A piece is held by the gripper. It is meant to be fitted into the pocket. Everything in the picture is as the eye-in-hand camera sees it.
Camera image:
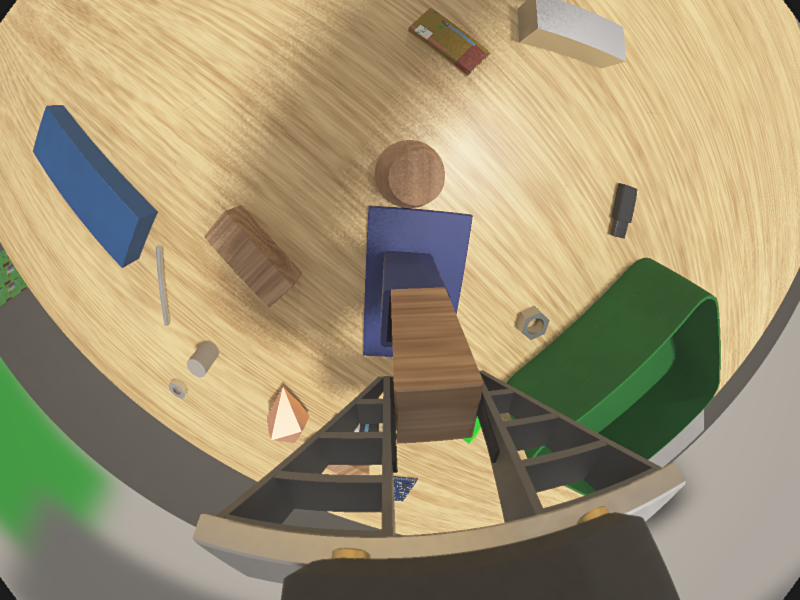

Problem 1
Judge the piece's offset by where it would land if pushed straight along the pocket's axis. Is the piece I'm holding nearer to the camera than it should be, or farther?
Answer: It's nearer than it should be.

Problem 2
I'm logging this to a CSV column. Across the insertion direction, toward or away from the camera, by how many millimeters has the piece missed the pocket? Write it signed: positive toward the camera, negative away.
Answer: 5.1

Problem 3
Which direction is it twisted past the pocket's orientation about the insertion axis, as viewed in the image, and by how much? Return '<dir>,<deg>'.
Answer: counterclockwise,6

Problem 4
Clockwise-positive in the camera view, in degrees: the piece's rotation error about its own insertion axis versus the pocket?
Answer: -6°

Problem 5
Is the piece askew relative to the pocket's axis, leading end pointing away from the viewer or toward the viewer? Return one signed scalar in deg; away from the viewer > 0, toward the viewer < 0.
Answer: 0
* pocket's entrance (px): (414, 321)
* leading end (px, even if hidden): (417, 311)
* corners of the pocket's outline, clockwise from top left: (389, 296), (443, 299), (436, 344), (386, 341)
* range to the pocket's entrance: 12.8 cm
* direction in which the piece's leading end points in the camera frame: [-0.04, -0.44, 0.90]
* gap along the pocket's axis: 1.4 mm
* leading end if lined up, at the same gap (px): (414, 322)
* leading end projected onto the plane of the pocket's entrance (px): (417, 310)
